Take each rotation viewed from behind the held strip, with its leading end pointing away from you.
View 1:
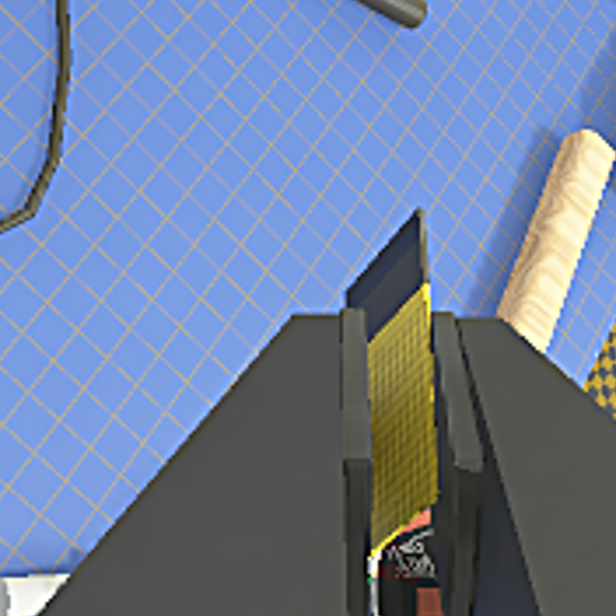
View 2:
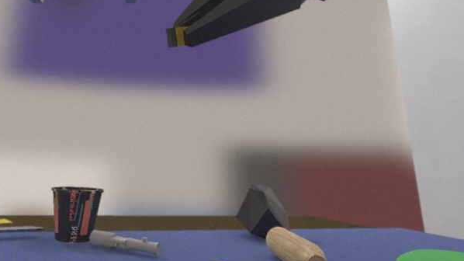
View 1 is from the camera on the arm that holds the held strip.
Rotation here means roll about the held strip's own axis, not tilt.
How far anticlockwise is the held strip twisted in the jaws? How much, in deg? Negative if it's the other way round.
-28
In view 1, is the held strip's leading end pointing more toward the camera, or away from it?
away
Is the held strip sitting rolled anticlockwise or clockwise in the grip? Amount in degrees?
clockwise, 28 deg
